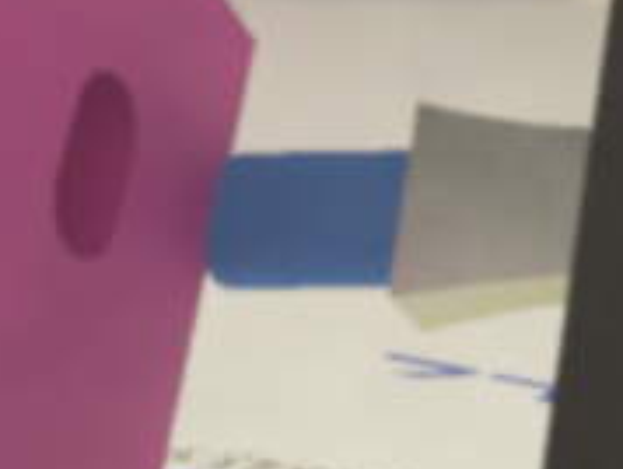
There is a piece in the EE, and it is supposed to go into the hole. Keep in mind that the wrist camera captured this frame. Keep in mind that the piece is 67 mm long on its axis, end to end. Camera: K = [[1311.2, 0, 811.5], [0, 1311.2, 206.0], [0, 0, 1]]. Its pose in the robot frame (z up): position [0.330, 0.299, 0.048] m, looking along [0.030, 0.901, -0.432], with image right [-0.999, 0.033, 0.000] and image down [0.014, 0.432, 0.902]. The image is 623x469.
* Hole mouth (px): [97, 164]
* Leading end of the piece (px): [229, 220]
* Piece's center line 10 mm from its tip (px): [406, 217]
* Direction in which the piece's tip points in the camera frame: [-1.00, 0.02, 0.04]
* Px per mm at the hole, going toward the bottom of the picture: 21.8
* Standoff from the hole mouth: 0.2 mm
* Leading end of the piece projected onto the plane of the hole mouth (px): [224, 220]
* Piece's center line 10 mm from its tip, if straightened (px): [408, 220]
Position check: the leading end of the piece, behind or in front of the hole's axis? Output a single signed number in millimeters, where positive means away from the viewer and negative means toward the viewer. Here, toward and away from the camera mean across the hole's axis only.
13.0
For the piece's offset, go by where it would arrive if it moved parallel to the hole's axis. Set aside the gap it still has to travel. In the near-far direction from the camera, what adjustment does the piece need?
Move it nearer the camera.
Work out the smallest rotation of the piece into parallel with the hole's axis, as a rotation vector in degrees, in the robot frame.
[0, 0, -2]
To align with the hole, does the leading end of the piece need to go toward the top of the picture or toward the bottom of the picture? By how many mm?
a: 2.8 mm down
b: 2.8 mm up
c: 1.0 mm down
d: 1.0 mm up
b
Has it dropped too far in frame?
Yes
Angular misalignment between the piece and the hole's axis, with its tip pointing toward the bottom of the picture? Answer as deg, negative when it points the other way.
0.9
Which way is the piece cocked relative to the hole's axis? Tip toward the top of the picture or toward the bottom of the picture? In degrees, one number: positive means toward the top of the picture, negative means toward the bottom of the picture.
-0.9
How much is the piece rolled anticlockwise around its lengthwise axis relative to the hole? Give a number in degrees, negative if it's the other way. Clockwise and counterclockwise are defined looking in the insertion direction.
0.7
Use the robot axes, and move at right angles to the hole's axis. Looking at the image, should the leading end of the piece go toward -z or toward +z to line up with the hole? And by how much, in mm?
3.2 mm +z
